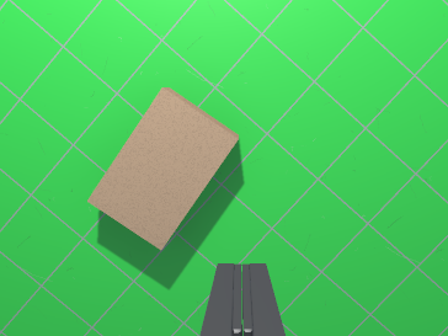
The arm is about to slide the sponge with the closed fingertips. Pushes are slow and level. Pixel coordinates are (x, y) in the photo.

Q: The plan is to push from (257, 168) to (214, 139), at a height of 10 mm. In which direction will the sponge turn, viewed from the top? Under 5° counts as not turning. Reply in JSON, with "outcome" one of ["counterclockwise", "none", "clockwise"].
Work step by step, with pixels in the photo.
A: In the photo, it goes mostly left.
The center of mass is at (165, 167).
The push's line passes above the center of mass.
Pushing left, above the center of mass, turns it counterclockwise.
Answer: {"outcome": "counterclockwise"}
